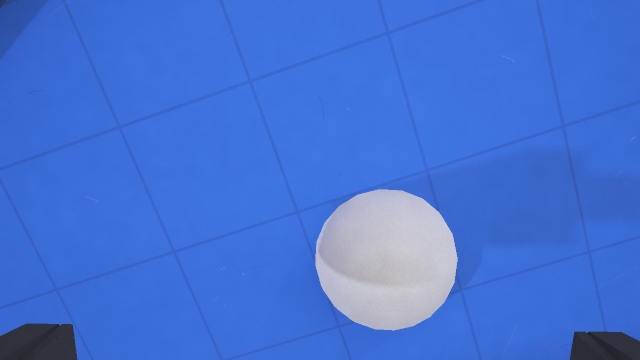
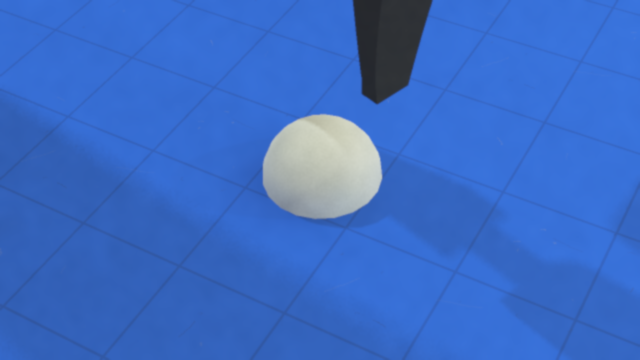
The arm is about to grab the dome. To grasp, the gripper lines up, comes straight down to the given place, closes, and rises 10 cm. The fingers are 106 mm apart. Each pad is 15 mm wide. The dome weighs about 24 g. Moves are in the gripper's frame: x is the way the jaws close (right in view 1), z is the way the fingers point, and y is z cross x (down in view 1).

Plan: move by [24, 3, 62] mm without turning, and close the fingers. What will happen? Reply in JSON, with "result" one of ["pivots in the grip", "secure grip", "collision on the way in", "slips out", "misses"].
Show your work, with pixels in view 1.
Open fingertips: [243, 256] and [527, 260]
Their height above the table: 5 mm
Way in: clear.
The fingers overlap it by 22 mm from their tips.
Width at the pads: 51 mm
Once gripped, the pads press on it about 15° from head-on.
Weight: about 24 g
Center of mass: [388, 267], 1 mm horizontally from the middle of where it's gripped
The pads can hold that.
Answer: {"result": "secure grip"}
